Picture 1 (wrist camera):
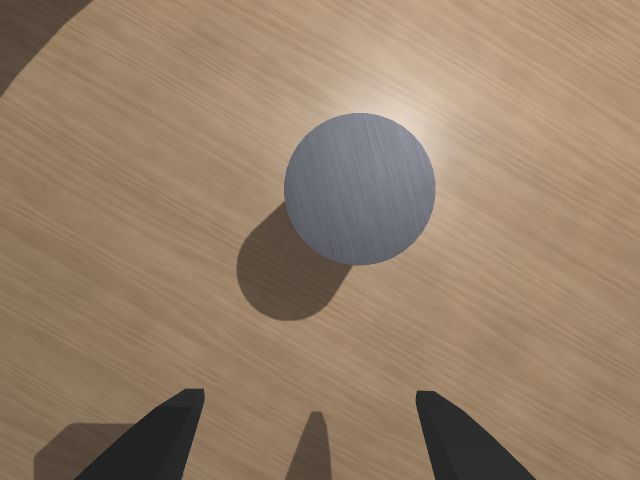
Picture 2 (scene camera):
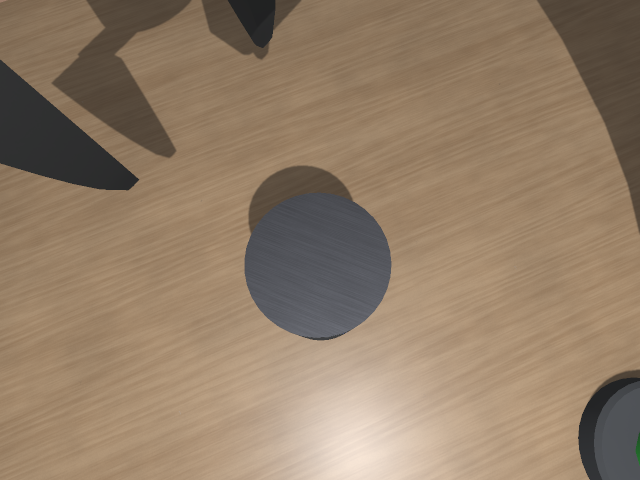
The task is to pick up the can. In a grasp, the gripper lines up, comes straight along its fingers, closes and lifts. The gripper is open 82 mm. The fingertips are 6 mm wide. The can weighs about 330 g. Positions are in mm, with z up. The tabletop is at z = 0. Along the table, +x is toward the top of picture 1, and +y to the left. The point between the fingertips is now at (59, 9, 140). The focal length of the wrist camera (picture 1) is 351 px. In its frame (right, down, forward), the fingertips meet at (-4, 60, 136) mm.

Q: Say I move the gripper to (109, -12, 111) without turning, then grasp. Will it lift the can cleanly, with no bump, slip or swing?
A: No
